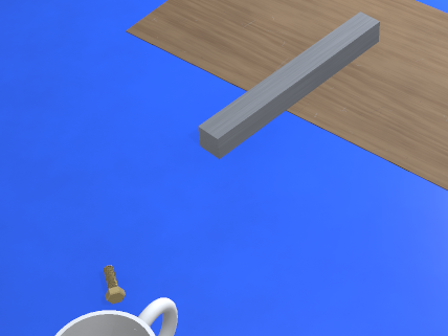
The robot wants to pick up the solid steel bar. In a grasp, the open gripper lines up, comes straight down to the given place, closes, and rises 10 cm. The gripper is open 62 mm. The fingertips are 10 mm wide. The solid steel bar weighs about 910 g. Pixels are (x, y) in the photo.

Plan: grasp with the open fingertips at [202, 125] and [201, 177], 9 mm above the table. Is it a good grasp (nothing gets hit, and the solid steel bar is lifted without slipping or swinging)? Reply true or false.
false
